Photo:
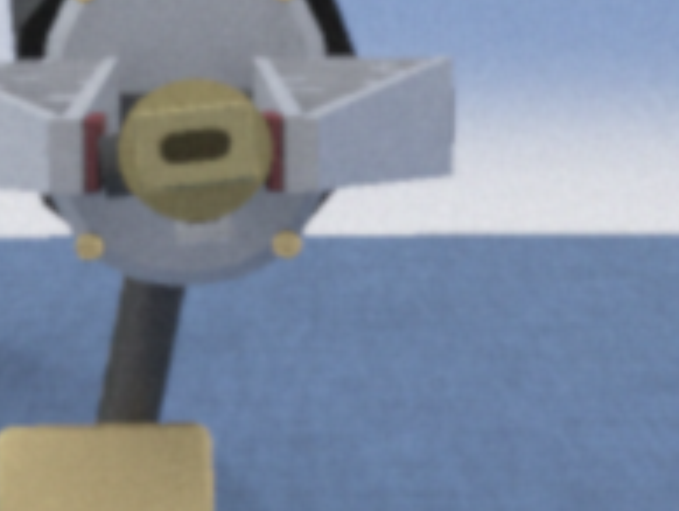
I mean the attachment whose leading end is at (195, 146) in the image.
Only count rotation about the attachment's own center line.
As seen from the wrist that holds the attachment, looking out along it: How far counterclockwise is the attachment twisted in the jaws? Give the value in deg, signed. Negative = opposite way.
-6.2
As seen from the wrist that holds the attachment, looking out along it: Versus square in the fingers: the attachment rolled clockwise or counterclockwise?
Clockwise
